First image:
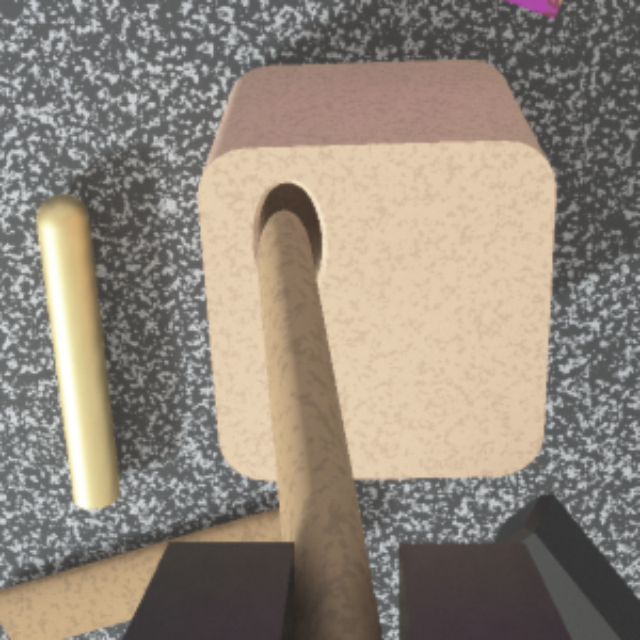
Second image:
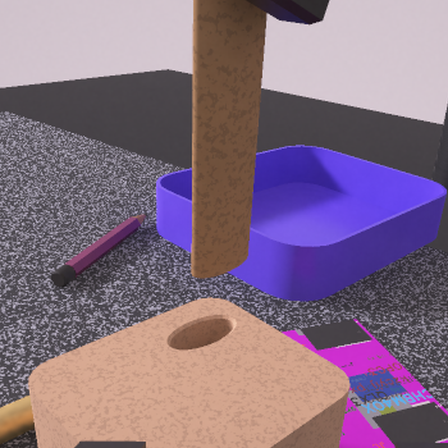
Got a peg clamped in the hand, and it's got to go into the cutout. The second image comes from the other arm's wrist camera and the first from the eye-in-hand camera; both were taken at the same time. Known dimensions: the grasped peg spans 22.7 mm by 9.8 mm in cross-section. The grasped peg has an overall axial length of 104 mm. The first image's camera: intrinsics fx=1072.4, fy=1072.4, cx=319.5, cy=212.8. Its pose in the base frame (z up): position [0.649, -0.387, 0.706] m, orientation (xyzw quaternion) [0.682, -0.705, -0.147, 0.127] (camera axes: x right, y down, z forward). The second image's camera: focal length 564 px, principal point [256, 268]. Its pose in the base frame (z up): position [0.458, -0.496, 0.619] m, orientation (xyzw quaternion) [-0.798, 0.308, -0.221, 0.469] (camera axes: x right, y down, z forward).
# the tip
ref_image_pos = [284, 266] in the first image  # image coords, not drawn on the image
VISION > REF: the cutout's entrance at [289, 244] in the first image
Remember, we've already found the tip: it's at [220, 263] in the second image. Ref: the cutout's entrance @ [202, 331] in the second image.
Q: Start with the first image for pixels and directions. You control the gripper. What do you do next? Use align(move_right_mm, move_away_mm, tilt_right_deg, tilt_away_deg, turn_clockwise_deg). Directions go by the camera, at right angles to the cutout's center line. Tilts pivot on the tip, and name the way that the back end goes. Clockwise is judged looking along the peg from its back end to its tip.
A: align(0.5, 6.5, -7, -5, -1)
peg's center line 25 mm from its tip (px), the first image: [296, 348]
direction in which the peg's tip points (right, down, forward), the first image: [-0.10, -0.47, 0.88]
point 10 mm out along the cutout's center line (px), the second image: [203, 306]
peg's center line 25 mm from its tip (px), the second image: [223, 197]
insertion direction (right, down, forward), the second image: [-0.06, 0.88, 0.46]
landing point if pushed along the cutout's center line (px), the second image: [218, 325]
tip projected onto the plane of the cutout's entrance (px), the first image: [291, 214]

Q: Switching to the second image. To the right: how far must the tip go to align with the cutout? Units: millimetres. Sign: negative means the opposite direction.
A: -5.2

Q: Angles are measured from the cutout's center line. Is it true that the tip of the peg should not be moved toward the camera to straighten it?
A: No
